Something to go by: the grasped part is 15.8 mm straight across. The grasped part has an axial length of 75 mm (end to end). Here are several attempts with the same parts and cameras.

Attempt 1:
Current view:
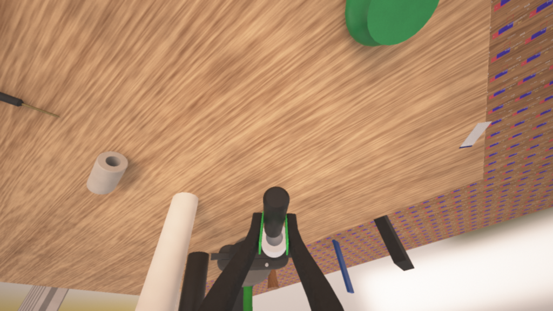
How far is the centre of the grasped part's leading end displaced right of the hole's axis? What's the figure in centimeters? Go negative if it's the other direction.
-0.1
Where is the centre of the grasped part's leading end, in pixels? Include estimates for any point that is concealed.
(273, 228)
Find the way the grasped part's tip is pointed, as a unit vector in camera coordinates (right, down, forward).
[-0.04, 0.54, 0.84]

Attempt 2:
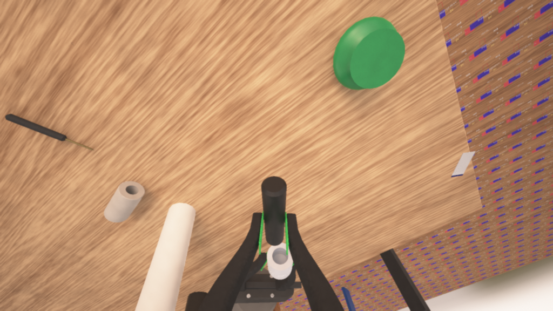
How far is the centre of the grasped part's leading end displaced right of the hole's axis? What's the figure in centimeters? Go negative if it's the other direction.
-0.5
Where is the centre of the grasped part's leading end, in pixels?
(274, 237)
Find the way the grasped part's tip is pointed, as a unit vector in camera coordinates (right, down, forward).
[0.00, 0.71, 0.71]

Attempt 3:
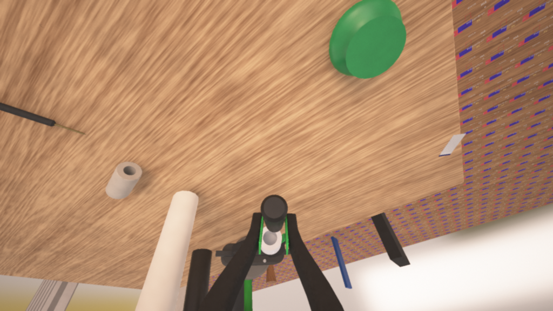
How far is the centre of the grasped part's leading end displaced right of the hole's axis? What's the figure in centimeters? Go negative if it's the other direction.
+0.5
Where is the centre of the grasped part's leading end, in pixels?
(274, 223)
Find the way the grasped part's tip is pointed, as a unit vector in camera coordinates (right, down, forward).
[0.00, 0.42, 0.91]

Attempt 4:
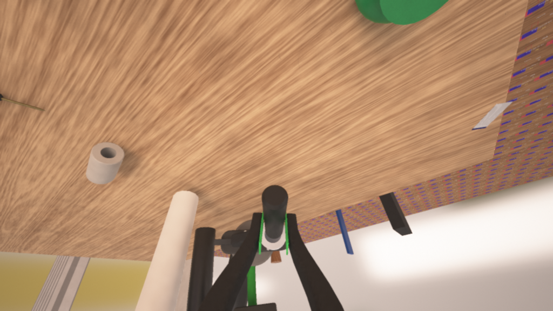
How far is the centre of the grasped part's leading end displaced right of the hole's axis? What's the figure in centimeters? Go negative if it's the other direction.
+0.1
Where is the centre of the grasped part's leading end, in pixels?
(274, 230)
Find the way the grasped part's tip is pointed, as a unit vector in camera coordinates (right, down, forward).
[-0.01, 0.56, 0.83]

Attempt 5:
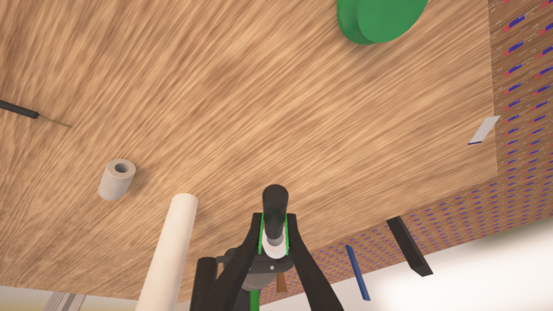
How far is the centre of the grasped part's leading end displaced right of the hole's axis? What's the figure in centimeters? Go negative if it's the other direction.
0.0
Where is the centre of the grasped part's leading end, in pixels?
(273, 230)
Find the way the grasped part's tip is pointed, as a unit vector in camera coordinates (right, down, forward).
[-0.02, 0.58, 0.82]
